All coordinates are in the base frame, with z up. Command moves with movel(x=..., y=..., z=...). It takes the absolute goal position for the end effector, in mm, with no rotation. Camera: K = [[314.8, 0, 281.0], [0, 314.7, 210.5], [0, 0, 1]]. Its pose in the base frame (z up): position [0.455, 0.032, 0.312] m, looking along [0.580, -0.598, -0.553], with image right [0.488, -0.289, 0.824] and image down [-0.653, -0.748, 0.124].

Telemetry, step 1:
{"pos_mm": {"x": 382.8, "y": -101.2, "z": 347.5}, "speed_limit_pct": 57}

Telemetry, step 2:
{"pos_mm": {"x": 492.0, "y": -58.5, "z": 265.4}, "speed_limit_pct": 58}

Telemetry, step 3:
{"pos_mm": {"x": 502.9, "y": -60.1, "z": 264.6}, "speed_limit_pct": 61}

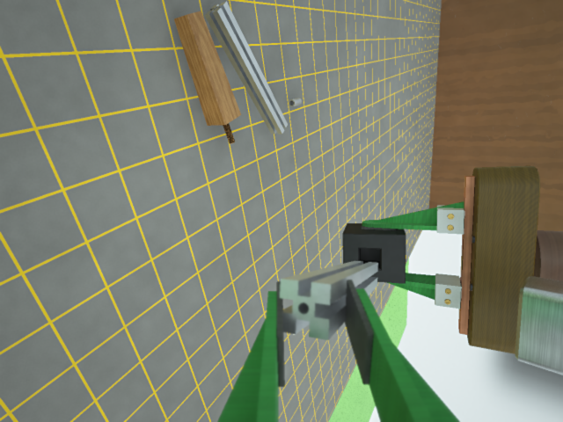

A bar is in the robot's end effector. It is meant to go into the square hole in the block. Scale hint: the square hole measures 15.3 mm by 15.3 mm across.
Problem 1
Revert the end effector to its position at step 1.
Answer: movel(x=382.8, y=-101.2, z=347.5)

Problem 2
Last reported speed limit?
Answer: 61%

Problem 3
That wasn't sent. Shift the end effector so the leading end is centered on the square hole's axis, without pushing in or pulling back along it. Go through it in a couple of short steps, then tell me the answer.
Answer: Now at {"x": 502.9, "y": -60.1, "z": 264.6}
Move by {"x": 0.5, "y": -0.3, "z": 1.8}
x: 502.9 + 0.5 = 503.4
y: -60.1 - 0.3 = -60.4
z: 264.6 + 1.8 = 266.4
Answer: movel(x=503.4, y=-60.4, z=266.4)
